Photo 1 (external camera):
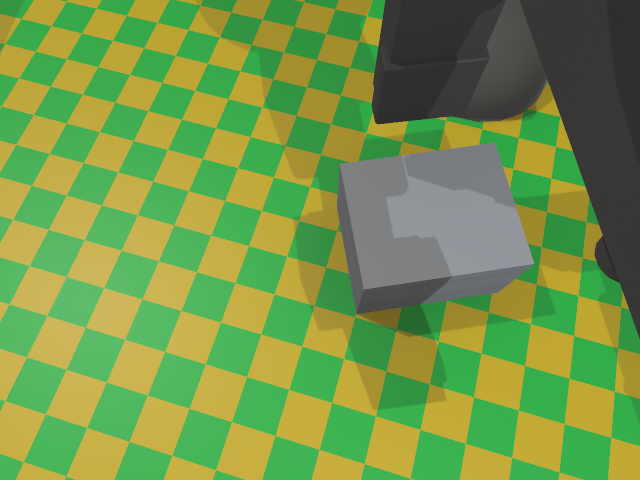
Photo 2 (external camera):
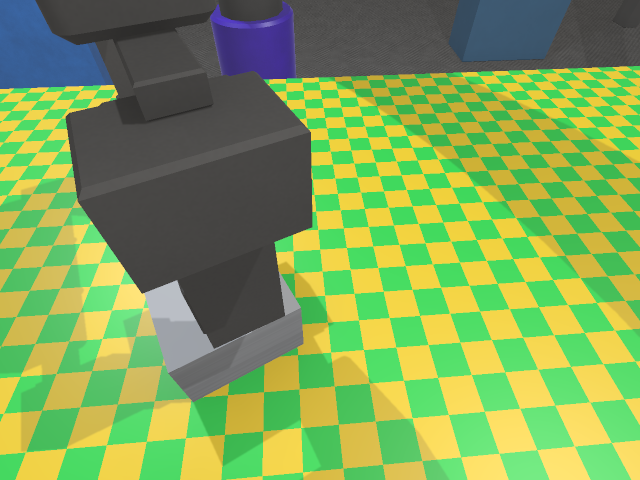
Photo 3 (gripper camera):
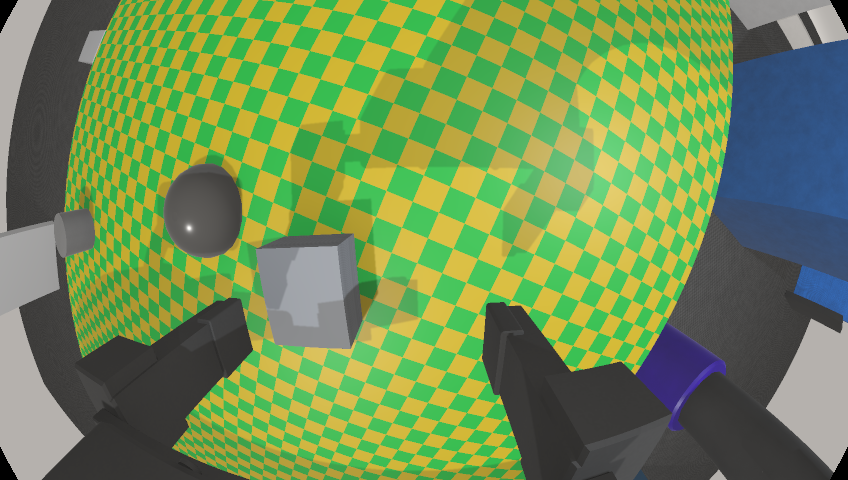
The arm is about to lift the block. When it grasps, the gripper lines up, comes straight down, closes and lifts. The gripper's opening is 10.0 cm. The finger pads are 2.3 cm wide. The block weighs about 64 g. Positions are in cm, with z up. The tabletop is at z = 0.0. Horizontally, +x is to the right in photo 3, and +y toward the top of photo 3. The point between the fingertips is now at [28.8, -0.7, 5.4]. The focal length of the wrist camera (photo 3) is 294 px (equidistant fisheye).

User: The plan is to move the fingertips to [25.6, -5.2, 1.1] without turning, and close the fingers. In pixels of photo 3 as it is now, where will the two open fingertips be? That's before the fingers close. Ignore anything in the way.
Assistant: [255, 352] and [408, 363]

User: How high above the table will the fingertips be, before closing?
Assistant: 1.1 cm

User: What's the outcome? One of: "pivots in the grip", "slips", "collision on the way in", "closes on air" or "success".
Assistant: closes on air

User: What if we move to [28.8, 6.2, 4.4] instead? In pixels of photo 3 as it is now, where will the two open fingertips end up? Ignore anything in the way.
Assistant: [242, 163] and [485, 150]

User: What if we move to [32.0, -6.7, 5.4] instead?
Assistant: [335, 432] and [534, 427]

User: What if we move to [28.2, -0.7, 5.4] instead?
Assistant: [236, 323] and [468, 332]

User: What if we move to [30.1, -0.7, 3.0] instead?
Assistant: [294, 306] and [502, 306]

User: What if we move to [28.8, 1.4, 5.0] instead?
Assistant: [243, 277] and [485, 278]

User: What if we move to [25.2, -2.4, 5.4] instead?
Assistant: [199, 345] and [392, 367]
